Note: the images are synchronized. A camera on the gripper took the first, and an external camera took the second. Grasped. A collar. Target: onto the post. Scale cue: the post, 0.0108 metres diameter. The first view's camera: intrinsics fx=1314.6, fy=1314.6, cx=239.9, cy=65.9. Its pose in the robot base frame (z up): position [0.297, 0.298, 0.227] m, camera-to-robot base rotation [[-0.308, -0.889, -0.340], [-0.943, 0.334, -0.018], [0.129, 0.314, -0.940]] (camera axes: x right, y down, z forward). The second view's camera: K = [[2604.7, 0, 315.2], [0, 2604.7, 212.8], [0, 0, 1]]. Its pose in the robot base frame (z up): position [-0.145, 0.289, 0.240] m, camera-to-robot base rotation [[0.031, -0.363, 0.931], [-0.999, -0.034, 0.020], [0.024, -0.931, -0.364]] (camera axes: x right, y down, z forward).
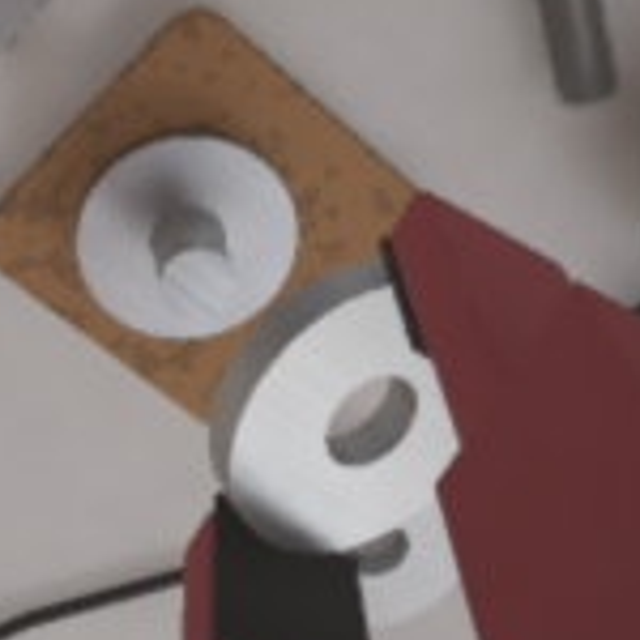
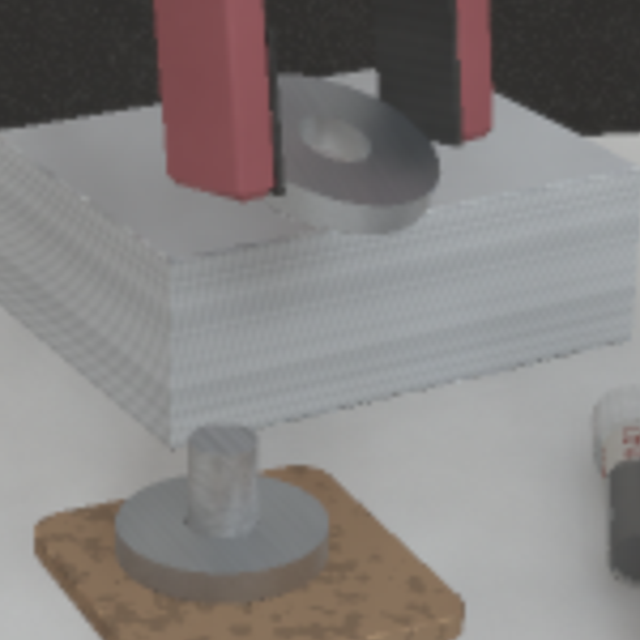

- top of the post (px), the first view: [197, 284]
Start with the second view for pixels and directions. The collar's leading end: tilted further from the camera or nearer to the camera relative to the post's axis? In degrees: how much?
further, 12 deg
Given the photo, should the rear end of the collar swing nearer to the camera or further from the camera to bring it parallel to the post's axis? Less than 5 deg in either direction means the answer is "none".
further
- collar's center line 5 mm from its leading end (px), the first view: [369, 419]
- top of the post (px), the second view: [223, 439]
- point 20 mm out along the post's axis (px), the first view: [213, 360]
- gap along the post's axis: 42.6 mm
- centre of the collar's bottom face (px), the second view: [323, 168]
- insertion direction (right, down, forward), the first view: [-0.13, -0.31, 0.94]
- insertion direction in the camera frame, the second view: [-0.02, 0.93, 0.36]
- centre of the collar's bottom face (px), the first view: [345, 391]
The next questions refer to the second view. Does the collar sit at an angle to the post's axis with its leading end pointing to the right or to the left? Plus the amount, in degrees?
left, 16 deg
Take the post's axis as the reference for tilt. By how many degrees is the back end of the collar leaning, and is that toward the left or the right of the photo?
16°, toward the right.
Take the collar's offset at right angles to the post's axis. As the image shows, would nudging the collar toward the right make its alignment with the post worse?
Yes
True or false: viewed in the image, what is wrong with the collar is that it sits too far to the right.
True
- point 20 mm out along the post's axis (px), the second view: [225, 318]
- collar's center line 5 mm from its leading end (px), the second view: [333, 141]
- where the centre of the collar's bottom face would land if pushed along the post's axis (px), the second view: [316, 428]
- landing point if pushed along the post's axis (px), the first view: [282, 222]
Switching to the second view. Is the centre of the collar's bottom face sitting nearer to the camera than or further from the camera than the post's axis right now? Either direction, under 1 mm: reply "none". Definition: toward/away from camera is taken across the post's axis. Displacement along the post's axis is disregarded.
further
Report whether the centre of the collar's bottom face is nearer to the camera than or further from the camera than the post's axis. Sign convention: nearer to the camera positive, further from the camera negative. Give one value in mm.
-4.1
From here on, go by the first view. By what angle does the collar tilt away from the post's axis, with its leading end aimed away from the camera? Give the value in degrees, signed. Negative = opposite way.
-10
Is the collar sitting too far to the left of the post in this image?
No
